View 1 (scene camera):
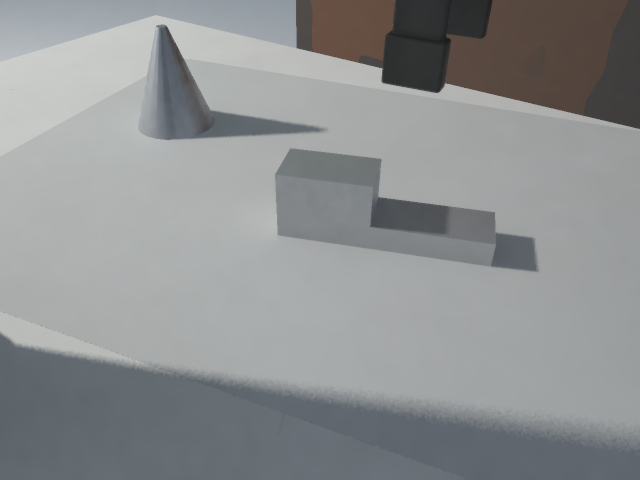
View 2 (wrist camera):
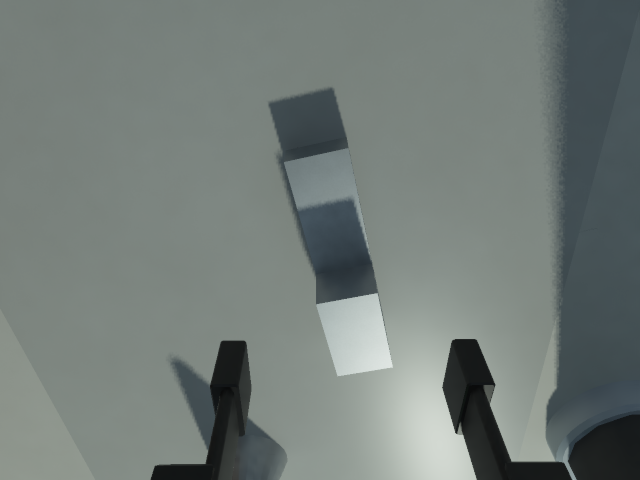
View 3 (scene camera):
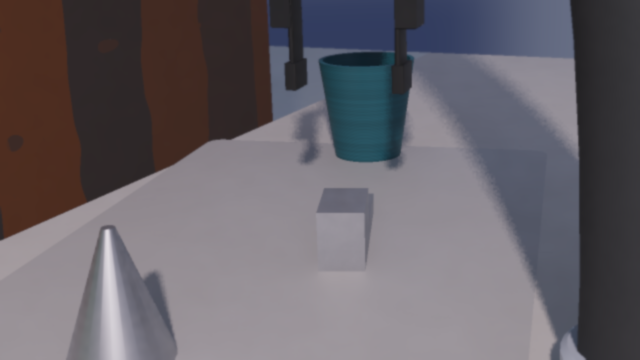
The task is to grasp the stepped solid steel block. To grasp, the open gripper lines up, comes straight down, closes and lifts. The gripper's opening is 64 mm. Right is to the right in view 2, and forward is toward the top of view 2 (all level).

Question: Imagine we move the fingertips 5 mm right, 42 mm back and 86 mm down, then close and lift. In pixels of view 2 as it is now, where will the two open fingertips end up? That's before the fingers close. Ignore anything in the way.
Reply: (284, 297) and (404, 297)

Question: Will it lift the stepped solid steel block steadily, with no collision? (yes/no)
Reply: yes
